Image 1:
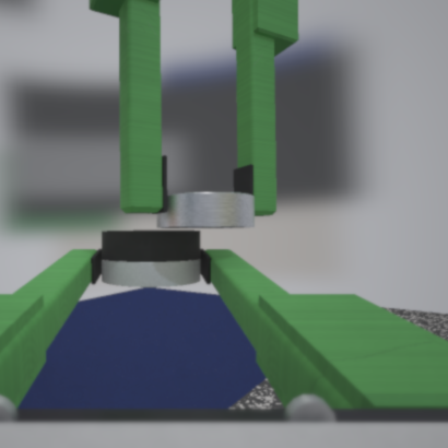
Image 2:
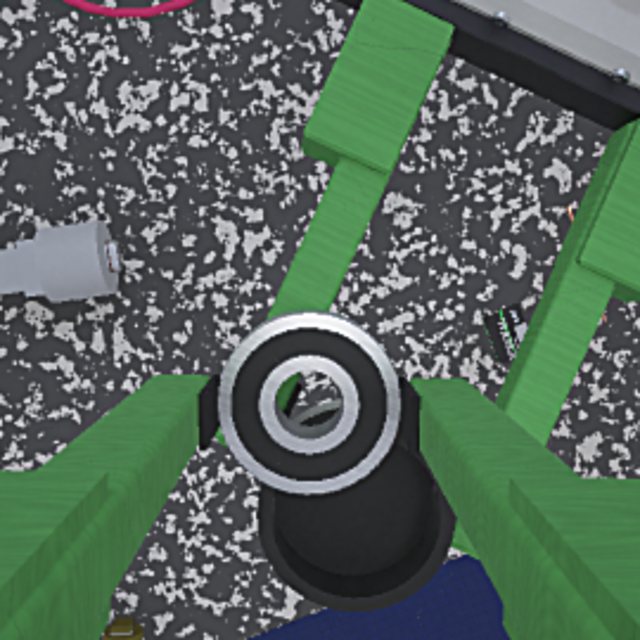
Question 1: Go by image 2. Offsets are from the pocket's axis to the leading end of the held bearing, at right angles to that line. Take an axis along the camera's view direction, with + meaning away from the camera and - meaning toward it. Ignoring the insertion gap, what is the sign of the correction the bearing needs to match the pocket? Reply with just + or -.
+
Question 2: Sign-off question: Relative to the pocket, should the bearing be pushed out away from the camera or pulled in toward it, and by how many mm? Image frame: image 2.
Out away from the camera, 31 mm
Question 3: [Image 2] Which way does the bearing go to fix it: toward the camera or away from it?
Away from the camera, 31 mm.
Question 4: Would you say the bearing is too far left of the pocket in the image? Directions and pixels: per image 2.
Yes
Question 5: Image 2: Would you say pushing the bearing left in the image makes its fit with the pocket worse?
Yes
